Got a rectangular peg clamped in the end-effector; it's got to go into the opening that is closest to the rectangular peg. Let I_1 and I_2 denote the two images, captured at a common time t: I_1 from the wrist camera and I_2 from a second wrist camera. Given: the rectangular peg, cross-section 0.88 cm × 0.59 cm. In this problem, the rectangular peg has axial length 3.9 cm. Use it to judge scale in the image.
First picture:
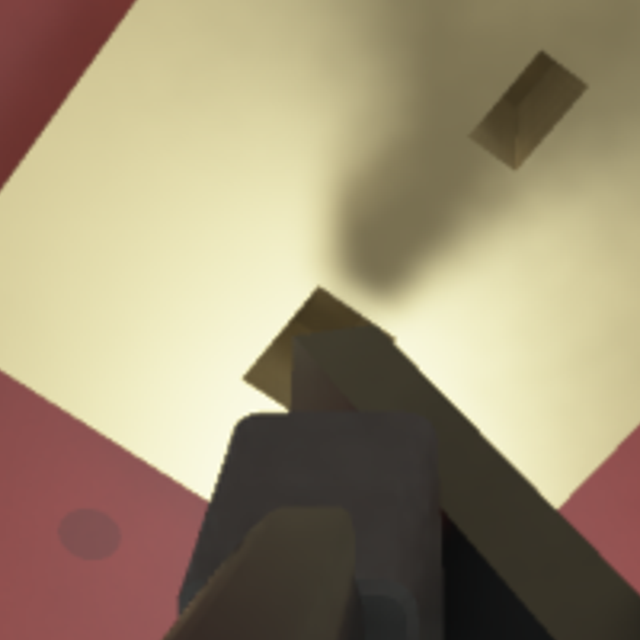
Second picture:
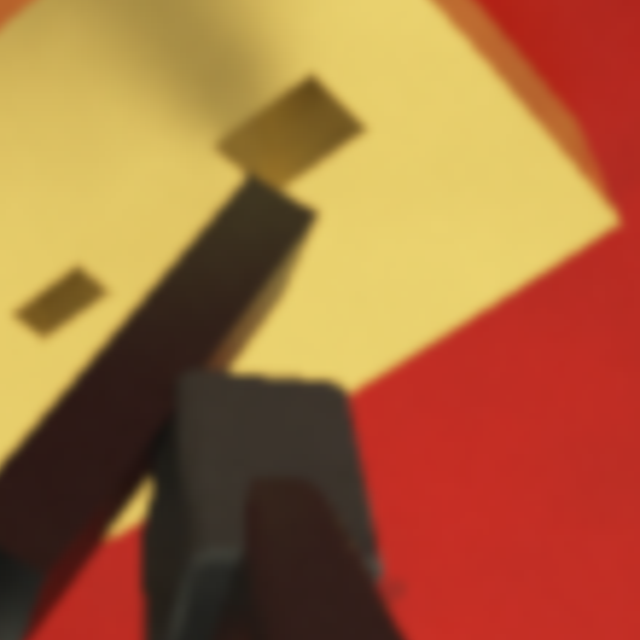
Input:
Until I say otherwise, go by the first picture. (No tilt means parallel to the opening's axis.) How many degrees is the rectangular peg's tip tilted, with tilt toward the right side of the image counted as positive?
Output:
-28°
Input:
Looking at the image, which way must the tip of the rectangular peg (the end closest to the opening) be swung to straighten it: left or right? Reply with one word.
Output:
right
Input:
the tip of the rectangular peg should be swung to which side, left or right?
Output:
right
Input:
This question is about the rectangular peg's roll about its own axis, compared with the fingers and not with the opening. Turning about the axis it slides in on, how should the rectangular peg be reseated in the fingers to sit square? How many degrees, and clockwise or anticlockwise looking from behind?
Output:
7 degrees anticlockwise
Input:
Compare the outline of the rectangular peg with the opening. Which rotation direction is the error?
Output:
Counterclockwise
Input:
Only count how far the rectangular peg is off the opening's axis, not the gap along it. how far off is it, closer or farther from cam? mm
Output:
closer, 3.3 mm
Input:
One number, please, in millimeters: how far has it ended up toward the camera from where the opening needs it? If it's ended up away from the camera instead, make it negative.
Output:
+3.3 mm
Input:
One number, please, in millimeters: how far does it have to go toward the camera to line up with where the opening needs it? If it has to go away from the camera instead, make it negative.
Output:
-3.3 mm
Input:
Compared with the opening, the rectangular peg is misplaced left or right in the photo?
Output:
Right
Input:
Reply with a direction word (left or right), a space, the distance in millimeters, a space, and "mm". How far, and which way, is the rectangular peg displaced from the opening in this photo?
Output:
right 1.4 mm
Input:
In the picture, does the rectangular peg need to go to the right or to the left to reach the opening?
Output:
It needs to go to the left.
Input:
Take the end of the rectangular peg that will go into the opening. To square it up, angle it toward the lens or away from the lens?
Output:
Toward the lens
